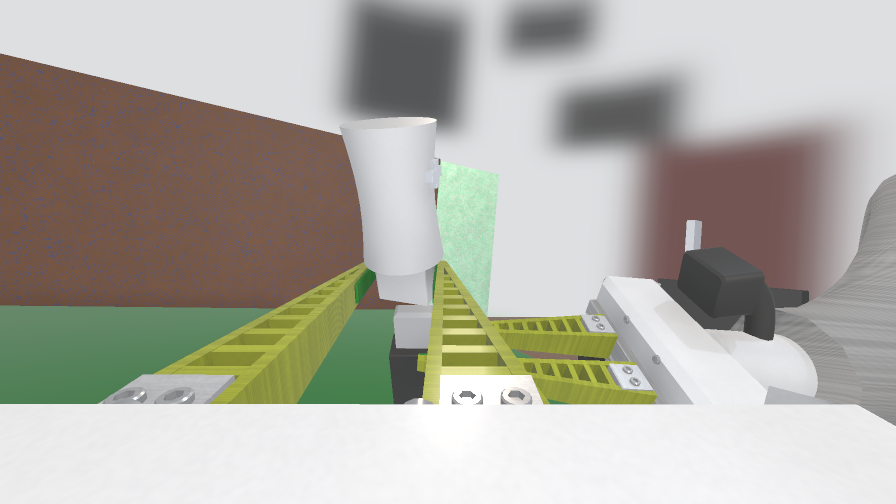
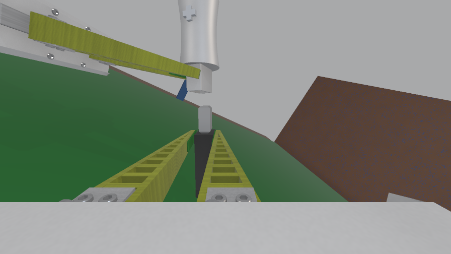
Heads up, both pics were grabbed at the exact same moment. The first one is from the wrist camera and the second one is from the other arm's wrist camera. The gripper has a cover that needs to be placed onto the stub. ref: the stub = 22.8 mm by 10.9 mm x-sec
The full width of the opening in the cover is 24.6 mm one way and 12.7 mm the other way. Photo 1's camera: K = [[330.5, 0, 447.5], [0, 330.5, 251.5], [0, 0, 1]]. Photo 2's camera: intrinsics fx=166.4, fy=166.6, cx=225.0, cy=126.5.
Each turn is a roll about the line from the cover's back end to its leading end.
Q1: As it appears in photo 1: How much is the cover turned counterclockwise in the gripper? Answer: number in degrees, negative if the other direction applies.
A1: -17.5
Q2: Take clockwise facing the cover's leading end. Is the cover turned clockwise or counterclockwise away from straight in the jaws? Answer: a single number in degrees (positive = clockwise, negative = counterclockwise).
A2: -17.5
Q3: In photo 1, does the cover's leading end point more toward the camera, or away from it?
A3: Away
